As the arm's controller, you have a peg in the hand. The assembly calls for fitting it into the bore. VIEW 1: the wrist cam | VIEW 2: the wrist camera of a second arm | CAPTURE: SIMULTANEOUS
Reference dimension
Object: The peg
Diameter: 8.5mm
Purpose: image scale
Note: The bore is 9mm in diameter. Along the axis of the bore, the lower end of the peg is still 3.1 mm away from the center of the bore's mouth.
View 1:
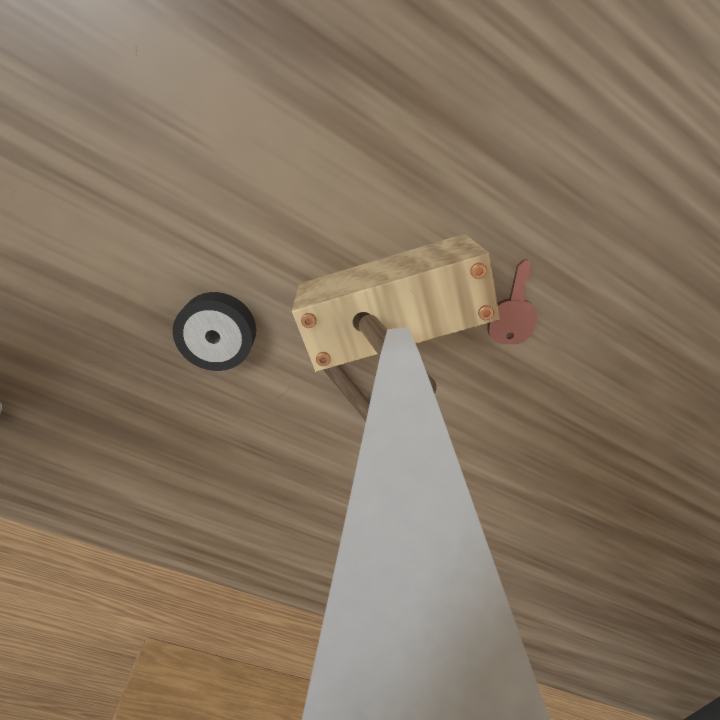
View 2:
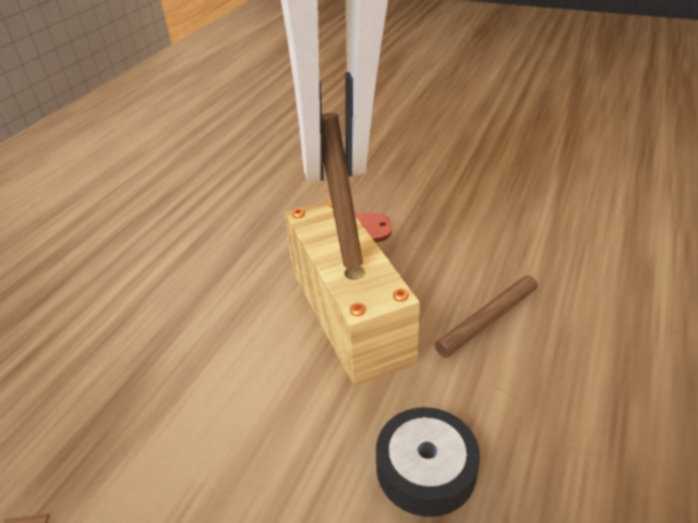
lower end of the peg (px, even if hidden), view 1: (368,324)
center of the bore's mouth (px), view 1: (363,321)
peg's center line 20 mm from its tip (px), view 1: (381,340)
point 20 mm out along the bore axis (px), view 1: (365,342)
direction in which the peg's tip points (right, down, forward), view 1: [-0.23, -0.35, 0.91]
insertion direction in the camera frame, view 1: [-0.05, -0.45, 0.89]
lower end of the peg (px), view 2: (353,264)
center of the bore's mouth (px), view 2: (354,272)
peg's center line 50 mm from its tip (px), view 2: (332,150)
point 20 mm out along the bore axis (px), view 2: (352,234)
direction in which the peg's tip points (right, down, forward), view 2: [0.15, 0.85, 0.50]
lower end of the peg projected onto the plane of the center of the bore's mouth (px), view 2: (353,269)
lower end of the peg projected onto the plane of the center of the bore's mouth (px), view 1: (368,321)

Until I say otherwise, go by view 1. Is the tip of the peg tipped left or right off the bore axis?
left

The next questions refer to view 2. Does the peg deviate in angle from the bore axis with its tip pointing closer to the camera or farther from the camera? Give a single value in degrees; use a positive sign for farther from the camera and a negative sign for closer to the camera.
-10
